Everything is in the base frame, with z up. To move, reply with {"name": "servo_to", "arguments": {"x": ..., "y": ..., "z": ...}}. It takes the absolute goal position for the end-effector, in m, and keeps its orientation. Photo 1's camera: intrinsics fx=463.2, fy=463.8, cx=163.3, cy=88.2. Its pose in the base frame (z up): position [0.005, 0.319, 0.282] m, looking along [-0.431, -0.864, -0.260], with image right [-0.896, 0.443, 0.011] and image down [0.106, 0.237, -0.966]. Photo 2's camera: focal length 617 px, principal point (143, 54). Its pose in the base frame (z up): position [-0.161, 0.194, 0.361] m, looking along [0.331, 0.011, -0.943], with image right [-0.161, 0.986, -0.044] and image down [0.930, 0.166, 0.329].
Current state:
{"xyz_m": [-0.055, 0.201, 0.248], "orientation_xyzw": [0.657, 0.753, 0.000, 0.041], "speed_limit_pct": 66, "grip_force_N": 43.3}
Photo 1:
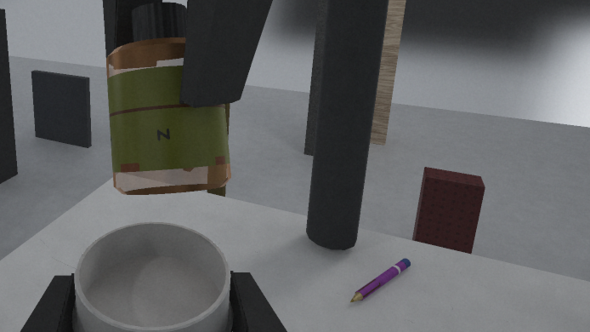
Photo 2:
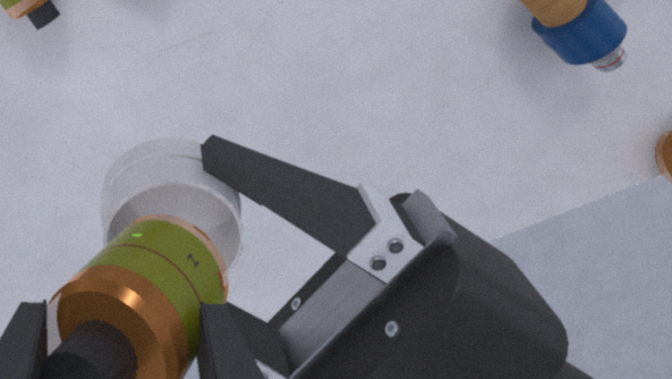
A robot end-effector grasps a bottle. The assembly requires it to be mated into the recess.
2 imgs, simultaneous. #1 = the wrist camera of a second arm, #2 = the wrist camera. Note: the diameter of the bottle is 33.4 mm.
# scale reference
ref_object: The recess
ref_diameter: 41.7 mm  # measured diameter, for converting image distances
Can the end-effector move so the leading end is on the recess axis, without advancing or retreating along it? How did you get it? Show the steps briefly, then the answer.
Now at [-0.055, 0.201, 0.248]
Move by [0.008, 0.003, -0.001]
x: -0.055 + 0.008 = -0.047
y: 0.201 + 0.003 = 0.204
z: 0.248 - 0.001 = 0.247
Answer: {"name": "servo_to", "arguments": {"x": -0.047, "y": 0.204, "z": 0.247}}
